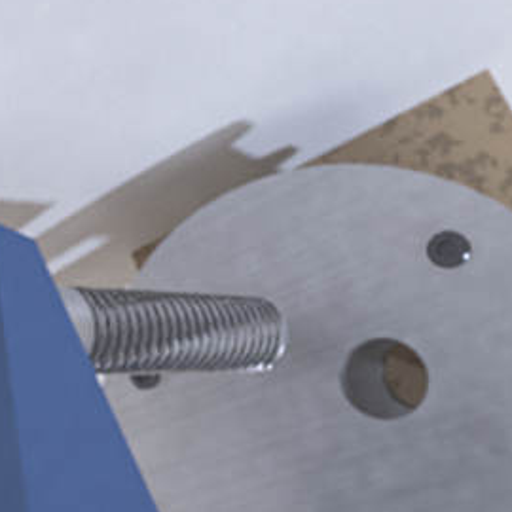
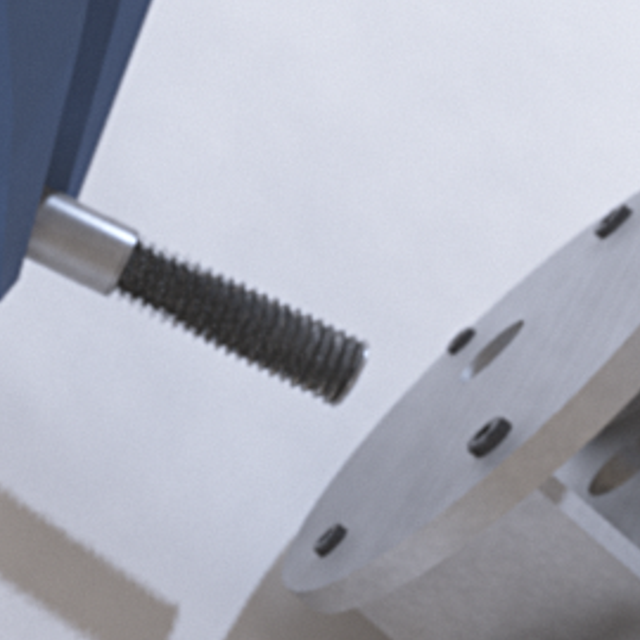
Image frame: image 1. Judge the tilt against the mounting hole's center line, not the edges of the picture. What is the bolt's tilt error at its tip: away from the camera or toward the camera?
The tip is off by 16° toward the camera.
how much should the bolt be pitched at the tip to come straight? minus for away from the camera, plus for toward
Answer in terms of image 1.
-16°
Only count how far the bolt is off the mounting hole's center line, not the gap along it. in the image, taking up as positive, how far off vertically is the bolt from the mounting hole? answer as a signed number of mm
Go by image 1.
+6.4 mm
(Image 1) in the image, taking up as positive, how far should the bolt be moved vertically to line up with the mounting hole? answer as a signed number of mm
-6.4 mm
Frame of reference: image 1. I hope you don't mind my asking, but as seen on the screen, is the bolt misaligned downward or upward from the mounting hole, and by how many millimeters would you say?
Upward, 6.4 mm
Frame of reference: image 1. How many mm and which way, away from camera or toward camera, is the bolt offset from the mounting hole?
12.0 mm away from the camera.
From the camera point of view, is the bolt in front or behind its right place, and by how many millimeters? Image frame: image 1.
Behind, 12.0 mm
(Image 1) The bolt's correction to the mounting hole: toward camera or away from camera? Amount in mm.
Toward camera, 12.0 mm.
